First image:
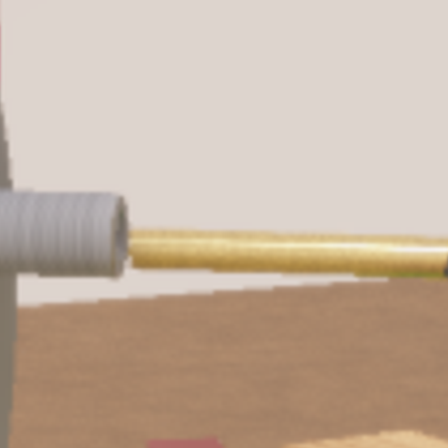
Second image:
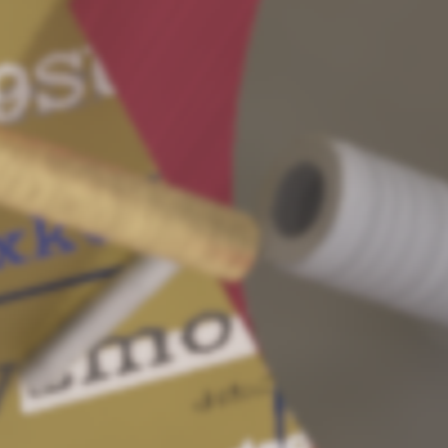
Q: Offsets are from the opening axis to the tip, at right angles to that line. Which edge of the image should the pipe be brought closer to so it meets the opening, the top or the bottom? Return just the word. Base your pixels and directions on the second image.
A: top
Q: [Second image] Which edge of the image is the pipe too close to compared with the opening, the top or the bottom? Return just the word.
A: bottom
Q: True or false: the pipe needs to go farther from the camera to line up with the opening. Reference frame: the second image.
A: False
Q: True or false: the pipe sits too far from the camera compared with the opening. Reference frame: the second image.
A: True
